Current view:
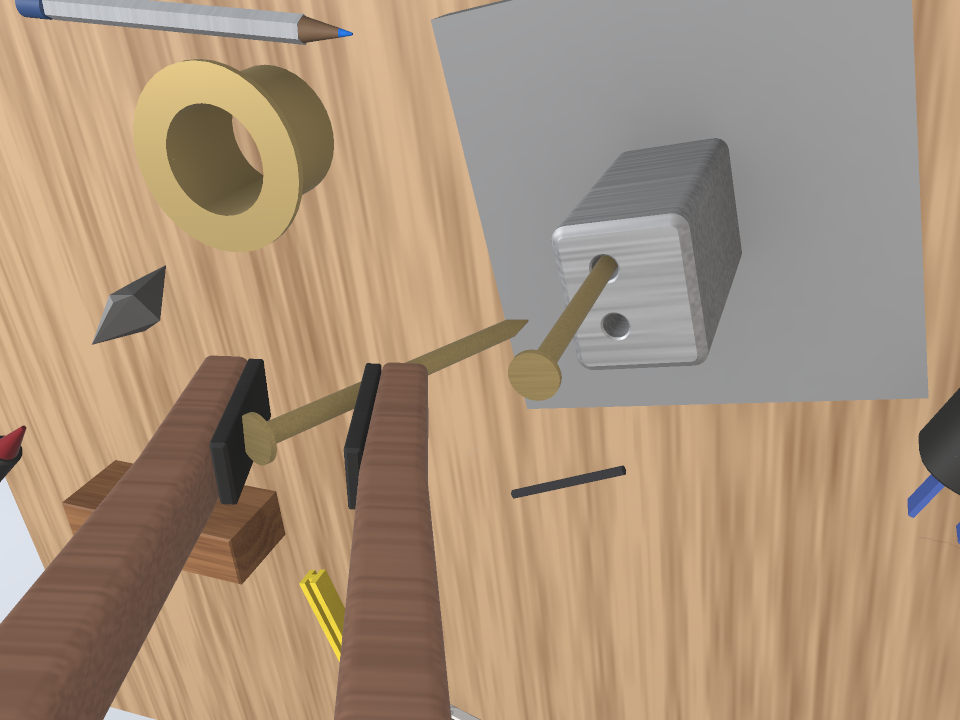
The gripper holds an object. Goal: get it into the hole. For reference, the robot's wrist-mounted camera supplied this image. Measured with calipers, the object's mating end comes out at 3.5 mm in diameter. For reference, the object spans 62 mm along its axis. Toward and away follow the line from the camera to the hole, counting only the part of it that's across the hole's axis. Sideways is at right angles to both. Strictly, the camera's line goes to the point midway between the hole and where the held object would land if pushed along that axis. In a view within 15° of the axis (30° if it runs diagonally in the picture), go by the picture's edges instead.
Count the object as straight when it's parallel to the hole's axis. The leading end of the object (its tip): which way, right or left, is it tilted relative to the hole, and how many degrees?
Right, 20°
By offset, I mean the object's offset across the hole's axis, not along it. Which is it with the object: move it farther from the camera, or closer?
Move it closer to the camera, 8.4 mm.
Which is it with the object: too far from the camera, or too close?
Too far from the camera, 8.4 mm.
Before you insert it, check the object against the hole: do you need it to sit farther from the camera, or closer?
Closer
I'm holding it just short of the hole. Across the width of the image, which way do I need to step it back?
To the right.
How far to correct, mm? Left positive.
-14.3 mm
